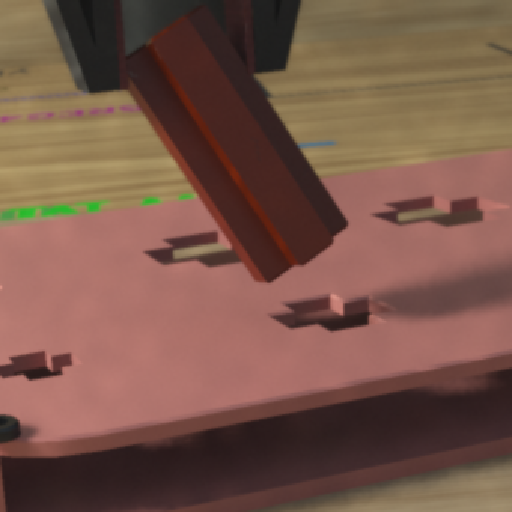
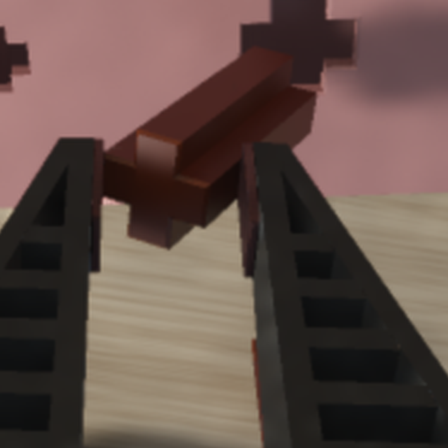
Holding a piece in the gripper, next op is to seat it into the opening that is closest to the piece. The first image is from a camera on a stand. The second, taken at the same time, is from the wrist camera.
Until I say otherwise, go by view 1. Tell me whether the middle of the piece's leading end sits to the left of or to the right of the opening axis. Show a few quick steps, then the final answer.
Tip at (303, 255), opening at (331, 311)
Gap along the axis ≈ 9.9 mm
Pushed straight in, it lands at (305, 320)
Its miss has a component of 25.6 px to the left
Scale that way ≈ 6.91 px/mm
Offset = 25.6 / 6.91 = 3.7 mm
Answer: Left
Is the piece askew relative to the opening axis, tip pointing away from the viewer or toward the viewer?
Toward
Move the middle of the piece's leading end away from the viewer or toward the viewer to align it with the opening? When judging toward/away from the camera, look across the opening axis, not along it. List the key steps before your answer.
View 1: tip at (303, 255), opening at (331, 311)
View 2: tip at (267, 99), opening at (298, 46)
Let g be the gap along the axis, d the offset away from view 1's camera, and s the offset to the right in view 1
s ≈ -3.7 mm
In view 1 it looks 8.2 mm out along the axis: 0.96 g + 0.3 d = 8.2
In view 2 it looks 6.5 mm out along the axis: 0.55 g - 0.68 d + 0.48 s = 6.5
Solving: g = 9.9 mm, d = -4.2 mm
Answer: Away
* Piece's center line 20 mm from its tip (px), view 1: (226, 139)
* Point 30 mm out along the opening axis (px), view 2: (317, 175)
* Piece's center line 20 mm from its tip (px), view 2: (210, 145)
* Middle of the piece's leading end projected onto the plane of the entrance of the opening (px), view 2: (263, 59)
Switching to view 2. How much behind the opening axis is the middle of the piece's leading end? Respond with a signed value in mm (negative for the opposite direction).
1.3
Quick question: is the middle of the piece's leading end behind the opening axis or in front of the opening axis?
Behind
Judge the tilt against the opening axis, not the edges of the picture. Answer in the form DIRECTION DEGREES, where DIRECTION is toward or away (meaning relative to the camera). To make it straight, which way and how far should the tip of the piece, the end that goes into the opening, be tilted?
toward 21
